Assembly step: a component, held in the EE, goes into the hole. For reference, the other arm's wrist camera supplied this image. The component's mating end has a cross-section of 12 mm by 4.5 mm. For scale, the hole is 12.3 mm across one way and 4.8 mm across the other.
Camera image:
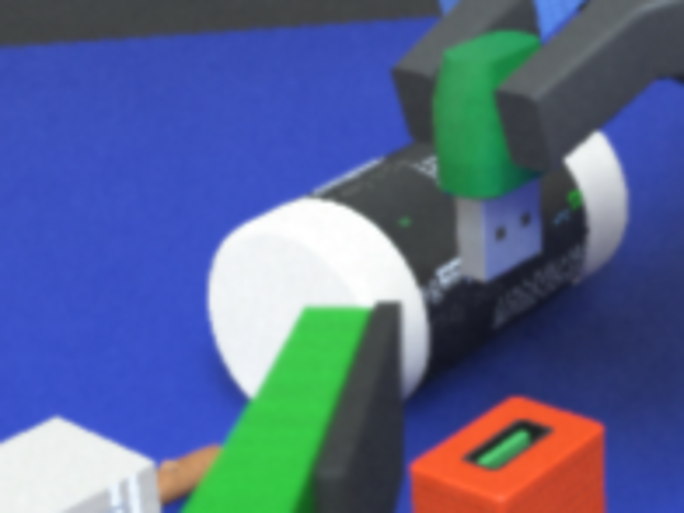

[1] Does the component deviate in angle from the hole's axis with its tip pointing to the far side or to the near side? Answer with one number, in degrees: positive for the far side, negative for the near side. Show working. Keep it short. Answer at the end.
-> Tip at (500, 263)
20 mm back along its center line: (495, 118)
If it were straight, that would be at (495, 118)
The difference has a component of 0.0 px to the far side
At about 2.61 px/mm, that's 0.0 / 2.61 = 0.0 mm
Its rear end leans asin(0.0 / 20) = 0° that way
Answer: 0
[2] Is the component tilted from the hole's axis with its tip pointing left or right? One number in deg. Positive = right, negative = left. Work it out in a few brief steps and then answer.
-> Tip at (500, 263)
20 mm back along its center line: (495, 118)
If it were straight, that would be at (495, 118)
The difference has a component of 0.0 px right
At about 7.9 px/mm, that's 0.0 / 7.9 = 0.0 mm
Its rear end leans asin(0.0 / 20) = 0° that way
Answer: 0
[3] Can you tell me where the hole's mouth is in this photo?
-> (508, 444)
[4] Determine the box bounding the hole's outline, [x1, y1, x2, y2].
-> [466, 420, 549, 468]
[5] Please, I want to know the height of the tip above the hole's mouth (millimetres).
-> 26.9
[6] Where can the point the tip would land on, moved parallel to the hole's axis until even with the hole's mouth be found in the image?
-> (508, 444)
